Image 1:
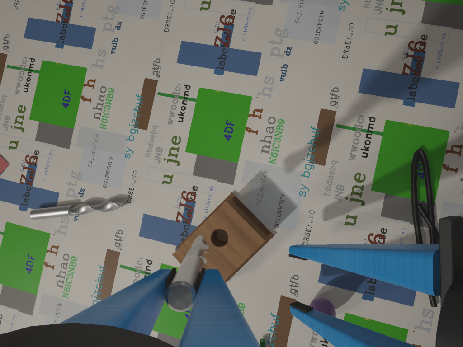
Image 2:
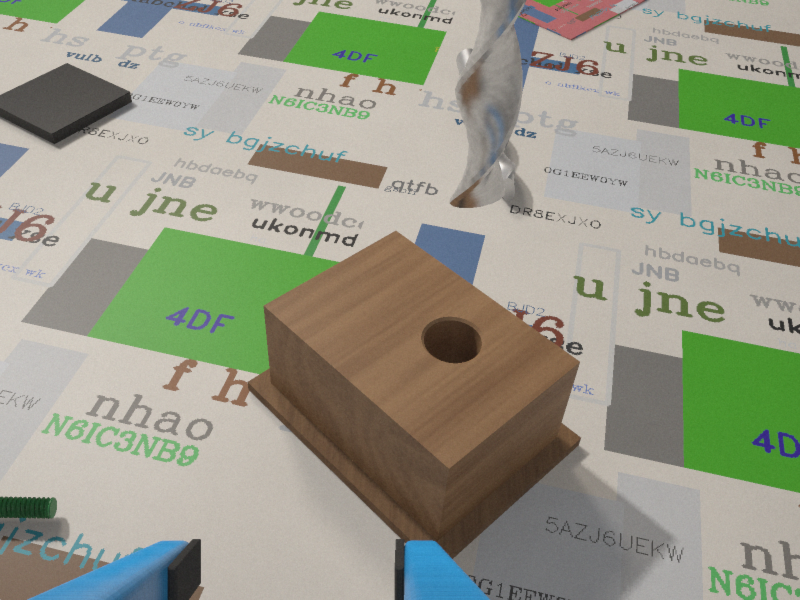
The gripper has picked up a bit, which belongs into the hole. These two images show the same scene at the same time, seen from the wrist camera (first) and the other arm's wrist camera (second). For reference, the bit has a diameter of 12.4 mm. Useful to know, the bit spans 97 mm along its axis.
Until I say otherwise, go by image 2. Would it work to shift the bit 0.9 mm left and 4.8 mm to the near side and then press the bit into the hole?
Not yet. Tilt the bit's back end 9° to the far side, pivoting on its leading end. Then make that move, and guide it straight in.
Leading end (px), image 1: (202, 243)
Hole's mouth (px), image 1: (219, 237)
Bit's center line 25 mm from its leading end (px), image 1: (198, 252)
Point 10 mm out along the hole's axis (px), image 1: (217, 239)
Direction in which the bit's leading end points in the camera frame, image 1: [0.00, 0.00, 1.00]
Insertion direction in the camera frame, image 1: [0.15, 0.04, 0.99]
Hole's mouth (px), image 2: (453, 339)
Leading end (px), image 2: (477, 197)
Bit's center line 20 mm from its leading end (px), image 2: (485, 123)
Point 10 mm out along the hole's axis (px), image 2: (457, 309)
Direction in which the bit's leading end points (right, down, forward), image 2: [-0.01, 0.60, 0.80]
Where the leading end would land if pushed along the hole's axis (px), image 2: (458, 325)
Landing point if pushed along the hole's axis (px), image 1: (213, 235)
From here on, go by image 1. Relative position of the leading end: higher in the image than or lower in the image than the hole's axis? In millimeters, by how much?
1.5 mm higher
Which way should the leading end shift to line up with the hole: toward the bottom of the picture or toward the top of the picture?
Down
